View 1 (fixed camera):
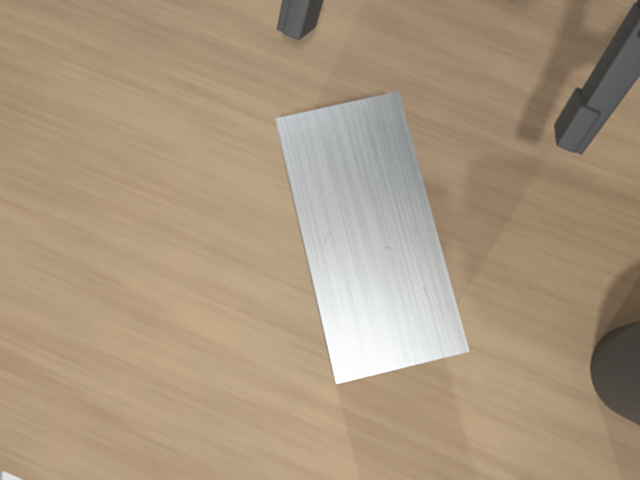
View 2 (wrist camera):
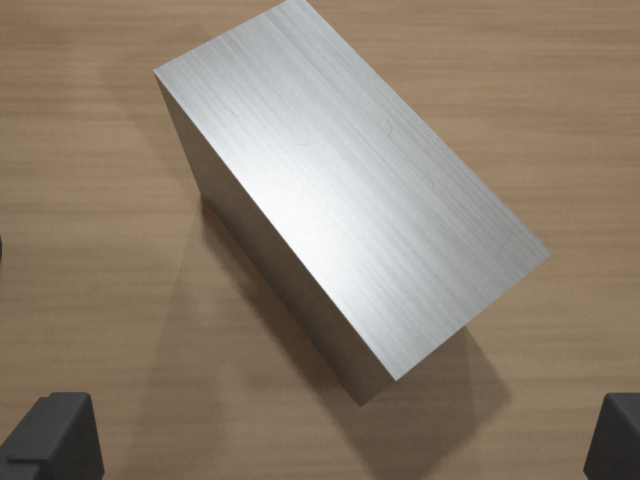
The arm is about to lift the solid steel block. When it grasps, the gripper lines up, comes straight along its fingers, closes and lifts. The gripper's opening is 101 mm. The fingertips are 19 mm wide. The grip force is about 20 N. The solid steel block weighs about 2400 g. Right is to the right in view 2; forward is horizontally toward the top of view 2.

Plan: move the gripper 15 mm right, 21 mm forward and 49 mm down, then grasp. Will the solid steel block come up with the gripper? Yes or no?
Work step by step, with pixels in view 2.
Open fingertips: [218, 367] and [541, 368]
Their height above the table: 14 mm
Way in: clear.
The fingers overlap it by 22 mm from their tips.
They meet a corner or a slope.
That's too steep for friction to hold.
Answer: No
